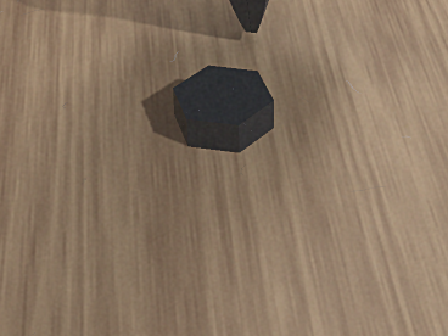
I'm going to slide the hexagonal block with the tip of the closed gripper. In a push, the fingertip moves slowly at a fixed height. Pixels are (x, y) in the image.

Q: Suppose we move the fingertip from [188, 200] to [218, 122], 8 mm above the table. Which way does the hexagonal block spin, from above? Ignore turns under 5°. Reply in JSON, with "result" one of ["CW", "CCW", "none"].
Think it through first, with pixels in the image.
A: In the image, it goes mostly up.
The center of mass is at [223, 108].
The push's line passes through the center of mass.
Pushing up, through the center of mass, slides it with almost no turn.
Answer: {"result": "none"}
